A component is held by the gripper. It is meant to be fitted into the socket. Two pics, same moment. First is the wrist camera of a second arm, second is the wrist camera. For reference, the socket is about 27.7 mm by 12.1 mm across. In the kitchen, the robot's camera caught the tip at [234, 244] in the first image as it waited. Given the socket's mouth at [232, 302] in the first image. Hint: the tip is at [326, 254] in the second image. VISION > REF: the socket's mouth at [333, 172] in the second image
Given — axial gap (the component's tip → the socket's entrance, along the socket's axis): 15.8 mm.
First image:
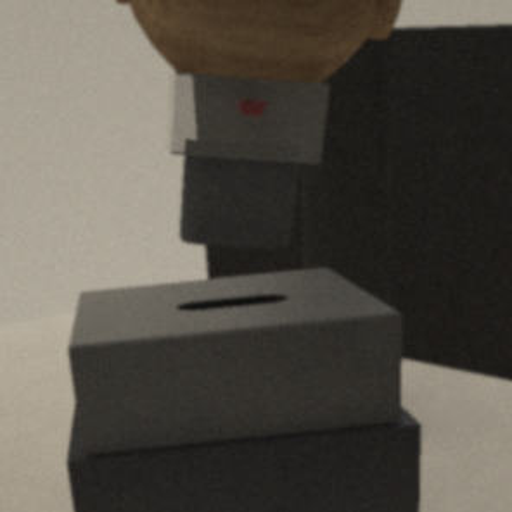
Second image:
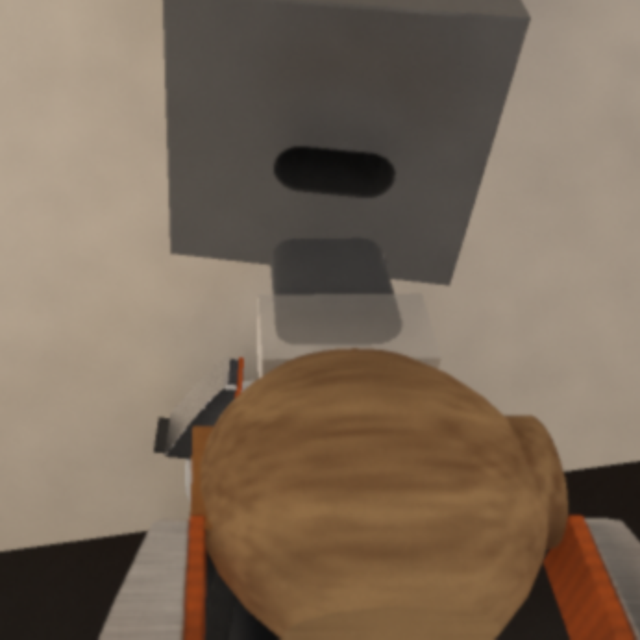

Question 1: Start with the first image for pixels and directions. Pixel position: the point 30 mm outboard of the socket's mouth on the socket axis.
[224, 177]
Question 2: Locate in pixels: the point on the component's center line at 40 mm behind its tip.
[250, 54]
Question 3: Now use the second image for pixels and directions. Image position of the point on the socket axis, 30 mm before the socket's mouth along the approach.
[330, 256]
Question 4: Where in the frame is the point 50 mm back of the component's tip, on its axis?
[360, 451]
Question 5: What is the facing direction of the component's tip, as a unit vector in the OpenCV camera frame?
[-0.01, -0.63, 0.78]
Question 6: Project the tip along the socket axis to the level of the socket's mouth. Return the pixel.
[327, 212]
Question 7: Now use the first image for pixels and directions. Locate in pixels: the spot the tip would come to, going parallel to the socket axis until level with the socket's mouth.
[238, 311]
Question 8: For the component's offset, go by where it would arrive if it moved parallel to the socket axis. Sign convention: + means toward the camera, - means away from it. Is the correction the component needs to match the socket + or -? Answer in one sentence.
The correction is -.
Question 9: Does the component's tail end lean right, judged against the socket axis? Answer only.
yes
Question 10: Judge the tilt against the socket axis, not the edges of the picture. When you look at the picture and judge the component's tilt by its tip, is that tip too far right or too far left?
The tip is too far left.
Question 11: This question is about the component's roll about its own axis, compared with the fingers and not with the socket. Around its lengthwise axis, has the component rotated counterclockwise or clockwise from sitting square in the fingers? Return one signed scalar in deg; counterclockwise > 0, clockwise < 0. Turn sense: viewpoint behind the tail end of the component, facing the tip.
0
